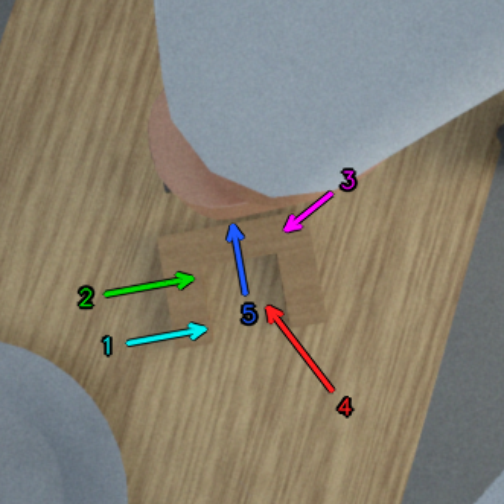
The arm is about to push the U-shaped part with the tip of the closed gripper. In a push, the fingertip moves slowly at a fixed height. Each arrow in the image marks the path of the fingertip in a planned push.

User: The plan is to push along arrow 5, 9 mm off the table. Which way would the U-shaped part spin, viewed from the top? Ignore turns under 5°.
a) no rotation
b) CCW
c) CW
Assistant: a

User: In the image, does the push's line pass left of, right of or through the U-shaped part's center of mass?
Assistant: Through it

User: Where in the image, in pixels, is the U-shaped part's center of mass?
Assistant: (239, 269)

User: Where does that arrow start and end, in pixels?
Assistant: From (245, 293) to (233, 226)
